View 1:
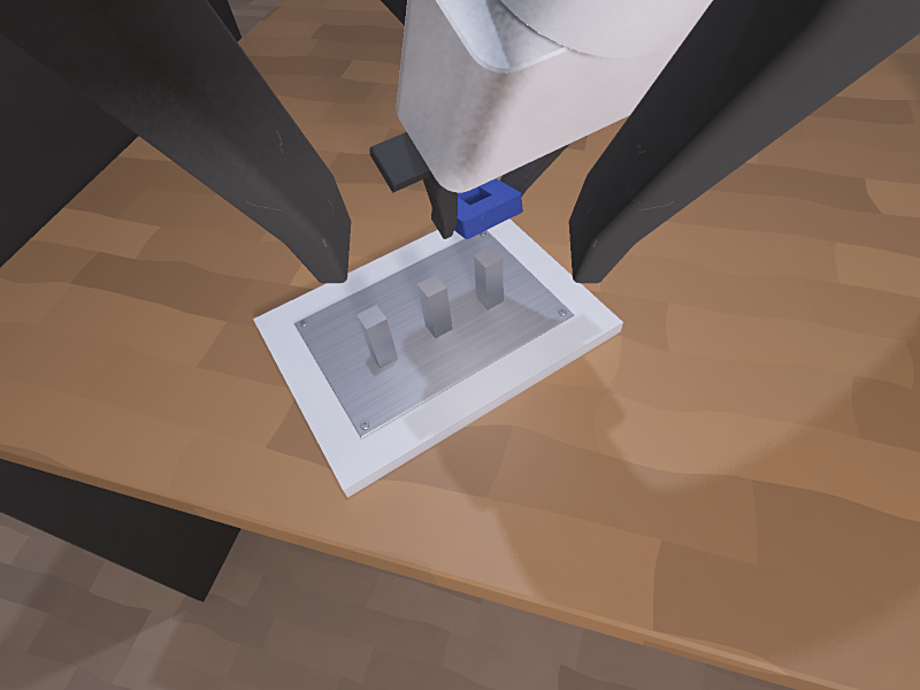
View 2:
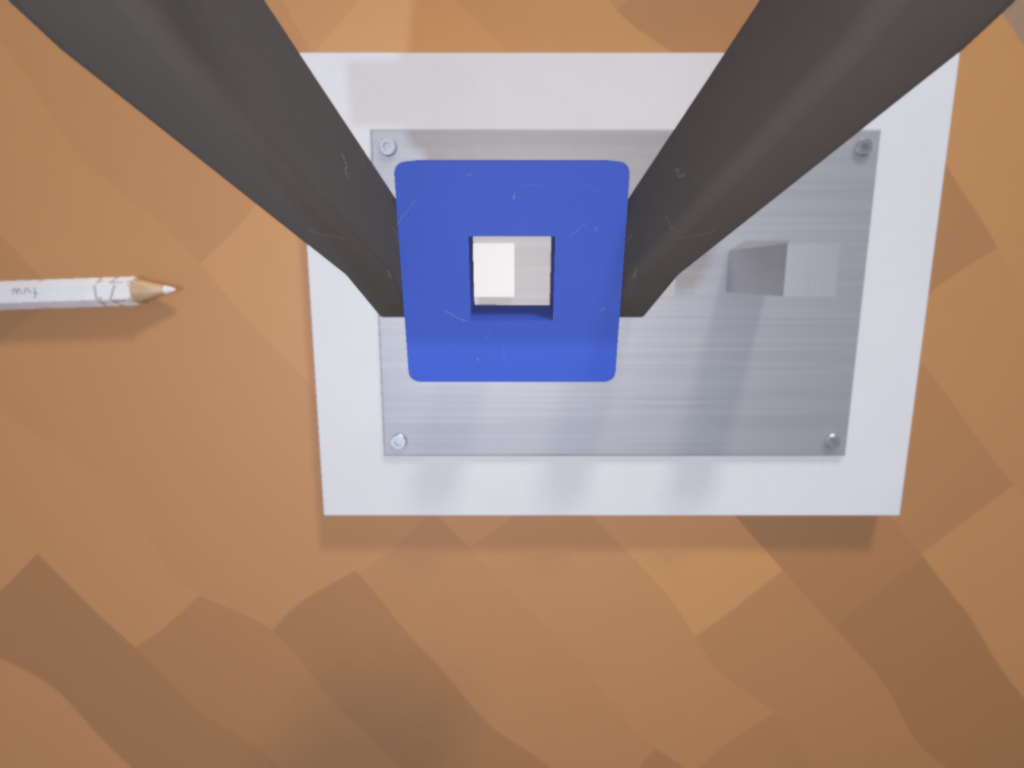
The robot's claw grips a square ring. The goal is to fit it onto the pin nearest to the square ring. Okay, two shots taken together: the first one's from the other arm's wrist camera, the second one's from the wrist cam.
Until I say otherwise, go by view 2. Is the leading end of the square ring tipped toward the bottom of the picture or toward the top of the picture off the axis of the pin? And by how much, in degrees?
Up, 11°
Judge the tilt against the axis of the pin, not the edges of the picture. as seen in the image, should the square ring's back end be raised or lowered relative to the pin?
it should be raised.
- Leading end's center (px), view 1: (477, 213)
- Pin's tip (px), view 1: (488, 256)
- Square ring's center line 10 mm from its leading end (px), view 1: (474, 196)
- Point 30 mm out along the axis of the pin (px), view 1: (486, 218)
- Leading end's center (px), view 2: (512, 267)
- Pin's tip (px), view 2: (488, 270)
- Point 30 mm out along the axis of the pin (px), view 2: (482, 268)
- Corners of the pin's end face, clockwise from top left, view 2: (461, 243), (514, 243), (514, 296), (462, 296)
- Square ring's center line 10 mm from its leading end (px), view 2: (511, 278)
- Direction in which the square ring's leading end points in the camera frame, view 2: [0.00, -0.37, 0.93]
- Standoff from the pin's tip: 37.1 mm
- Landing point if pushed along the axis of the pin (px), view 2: (512, 269)
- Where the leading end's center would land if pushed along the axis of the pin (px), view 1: (480, 261)
